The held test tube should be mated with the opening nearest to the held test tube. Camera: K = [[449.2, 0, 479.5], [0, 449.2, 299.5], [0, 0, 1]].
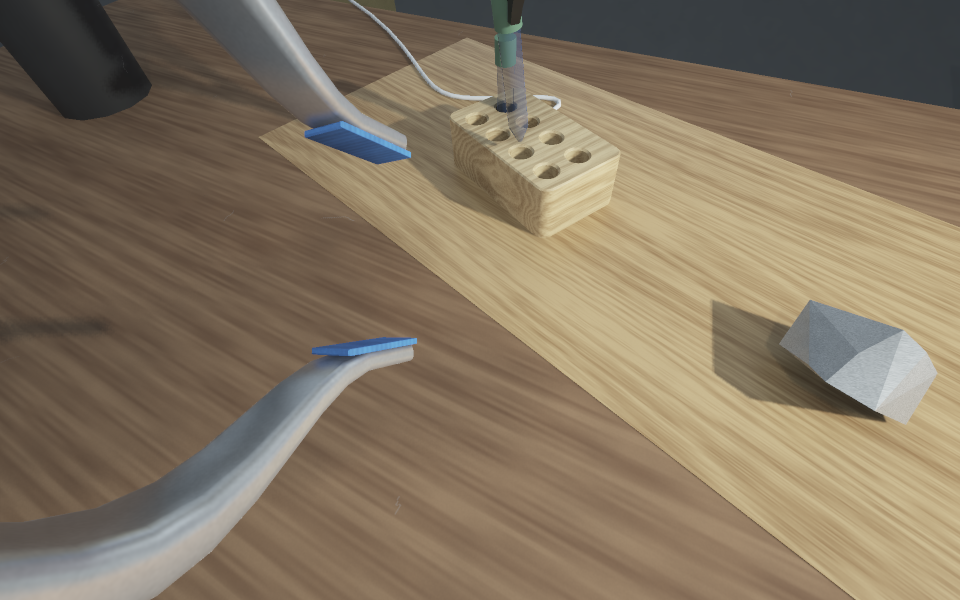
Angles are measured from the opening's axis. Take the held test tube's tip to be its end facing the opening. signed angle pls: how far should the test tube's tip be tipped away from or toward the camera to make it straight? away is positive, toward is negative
-4.4°

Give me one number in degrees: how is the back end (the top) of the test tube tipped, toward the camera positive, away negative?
+4.4°

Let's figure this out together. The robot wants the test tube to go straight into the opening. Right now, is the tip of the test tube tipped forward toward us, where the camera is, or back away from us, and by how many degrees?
Back away from us, 4.4 degrees.

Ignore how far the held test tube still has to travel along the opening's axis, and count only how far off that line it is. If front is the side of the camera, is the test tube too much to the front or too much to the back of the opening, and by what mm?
Too much to the front, 1.9 mm.

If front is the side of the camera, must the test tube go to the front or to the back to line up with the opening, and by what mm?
To the back, 1.9 mm.

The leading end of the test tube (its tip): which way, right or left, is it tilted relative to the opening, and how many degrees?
Right, 6.0°

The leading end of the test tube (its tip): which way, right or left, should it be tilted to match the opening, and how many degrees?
Left, 6.0°

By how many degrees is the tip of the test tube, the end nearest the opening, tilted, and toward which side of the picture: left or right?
6.0° to the right
